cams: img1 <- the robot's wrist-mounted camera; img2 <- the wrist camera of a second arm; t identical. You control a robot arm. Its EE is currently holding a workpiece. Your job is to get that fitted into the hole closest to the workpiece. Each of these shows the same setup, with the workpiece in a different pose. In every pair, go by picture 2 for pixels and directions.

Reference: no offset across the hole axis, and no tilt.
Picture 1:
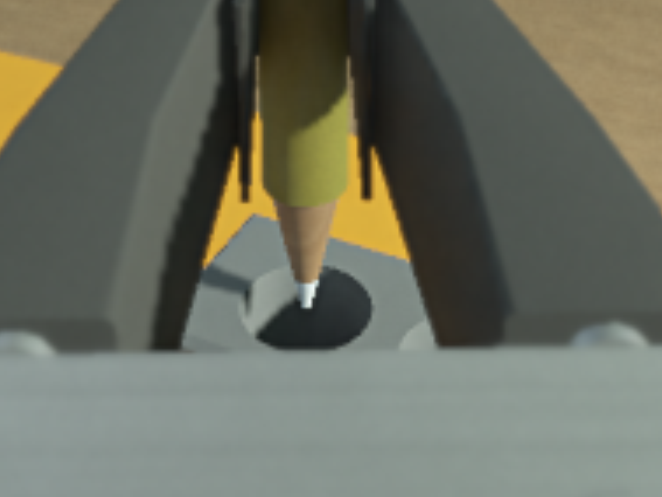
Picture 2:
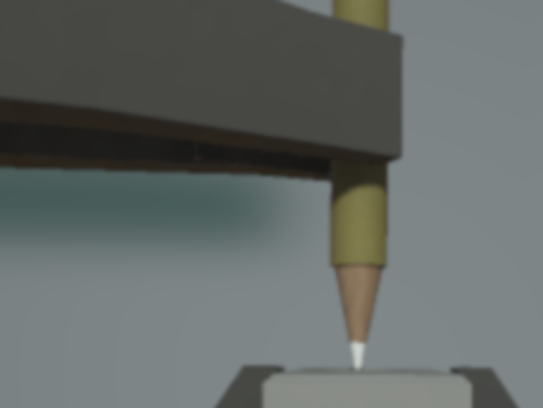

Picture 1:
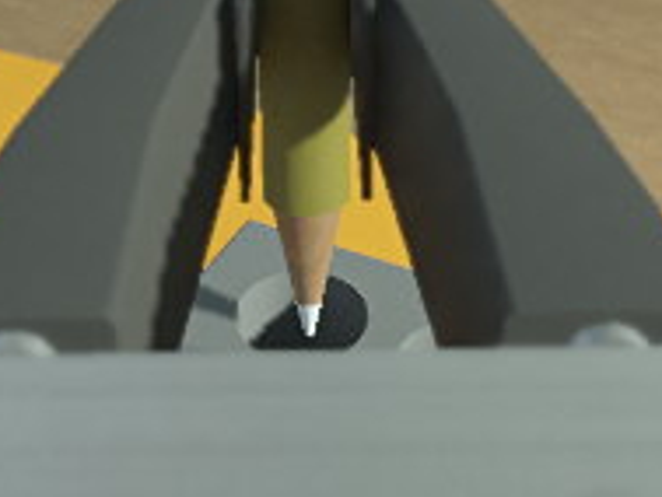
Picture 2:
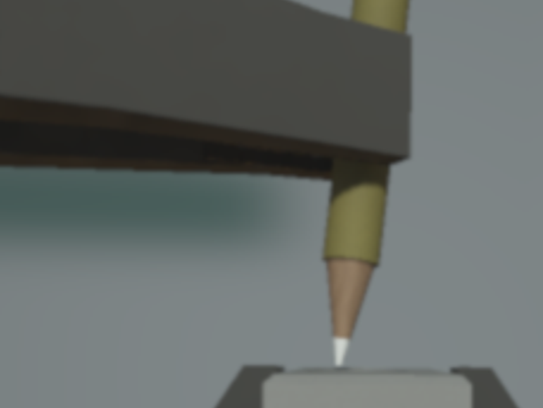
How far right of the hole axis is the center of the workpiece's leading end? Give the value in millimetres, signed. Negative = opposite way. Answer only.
-4
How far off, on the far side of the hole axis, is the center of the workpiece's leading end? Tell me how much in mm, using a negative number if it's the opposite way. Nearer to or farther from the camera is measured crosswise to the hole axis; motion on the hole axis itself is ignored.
-3
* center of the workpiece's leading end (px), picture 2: [338, 364]
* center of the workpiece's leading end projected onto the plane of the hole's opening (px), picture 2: [338, 369]
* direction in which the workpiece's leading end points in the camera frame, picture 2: [-0.11, 0.99, -0.04]

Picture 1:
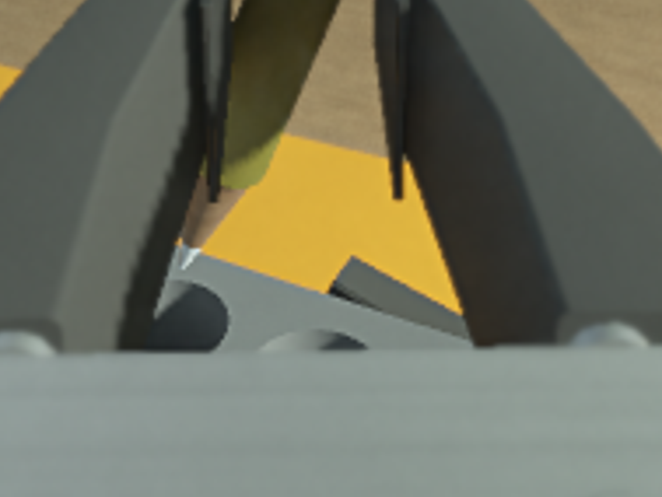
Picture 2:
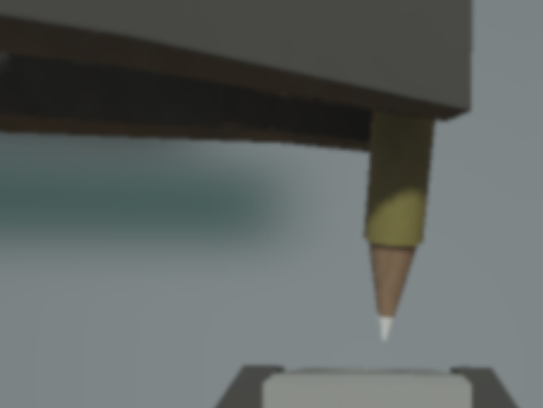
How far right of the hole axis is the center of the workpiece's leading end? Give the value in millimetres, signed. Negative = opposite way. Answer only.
5
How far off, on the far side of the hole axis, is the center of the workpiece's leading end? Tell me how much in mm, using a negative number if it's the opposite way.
0
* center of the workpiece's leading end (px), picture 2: [384, 339]
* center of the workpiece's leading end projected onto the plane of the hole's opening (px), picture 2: [383, 369]
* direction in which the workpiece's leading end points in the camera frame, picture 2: [-0.08, 0.93, 0.37]

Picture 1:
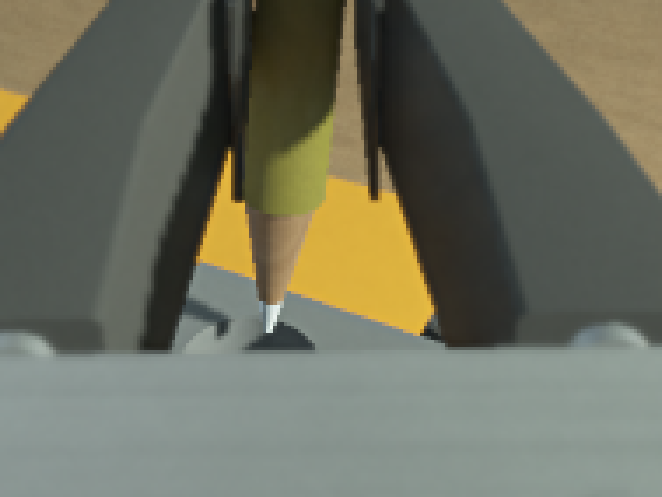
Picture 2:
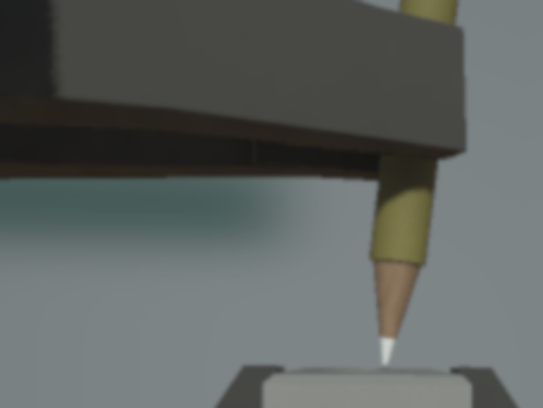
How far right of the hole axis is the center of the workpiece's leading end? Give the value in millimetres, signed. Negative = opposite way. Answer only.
6
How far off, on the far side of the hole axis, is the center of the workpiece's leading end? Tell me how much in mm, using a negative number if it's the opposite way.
0
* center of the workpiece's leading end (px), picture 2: [384, 363]
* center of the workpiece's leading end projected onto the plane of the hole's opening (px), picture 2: [384, 369]
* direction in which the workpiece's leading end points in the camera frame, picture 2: [-0.12, 0.99, 0.05]
